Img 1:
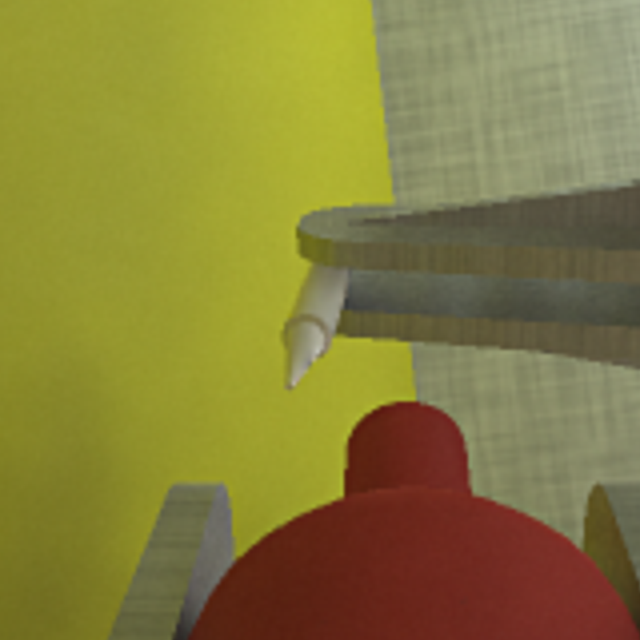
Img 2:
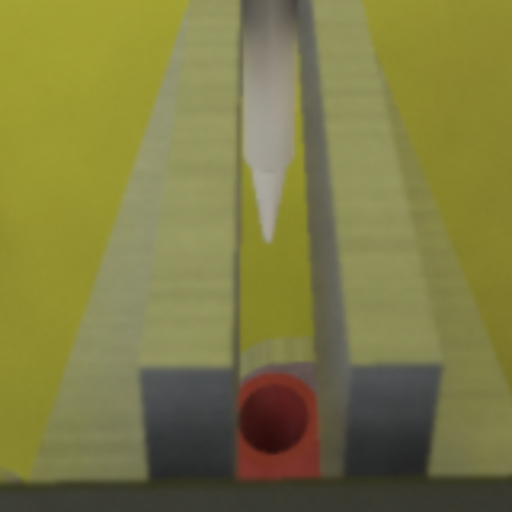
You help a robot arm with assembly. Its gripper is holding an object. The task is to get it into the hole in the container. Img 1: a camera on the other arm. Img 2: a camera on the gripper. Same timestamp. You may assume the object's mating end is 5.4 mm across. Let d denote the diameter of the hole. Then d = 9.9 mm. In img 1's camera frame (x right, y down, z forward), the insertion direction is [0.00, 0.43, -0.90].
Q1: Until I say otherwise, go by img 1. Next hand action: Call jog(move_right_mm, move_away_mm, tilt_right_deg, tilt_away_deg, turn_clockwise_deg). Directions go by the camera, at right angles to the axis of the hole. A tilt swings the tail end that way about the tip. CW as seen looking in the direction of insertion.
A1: jog(14.4, -1.8, -4, -4, 0)
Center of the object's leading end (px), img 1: (289, 386)
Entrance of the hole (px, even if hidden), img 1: (406, 453)
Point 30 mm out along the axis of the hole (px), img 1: (402, 339)
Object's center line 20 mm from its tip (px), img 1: (308, 331)
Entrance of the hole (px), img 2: (273, 418)
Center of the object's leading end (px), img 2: (268, 239)
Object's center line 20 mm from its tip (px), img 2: (269, 138)
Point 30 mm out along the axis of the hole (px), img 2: (256, 259)
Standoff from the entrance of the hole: 18 mm
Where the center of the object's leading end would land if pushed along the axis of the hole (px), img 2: (276, 324)
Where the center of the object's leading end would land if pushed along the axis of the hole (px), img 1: (277, 459)
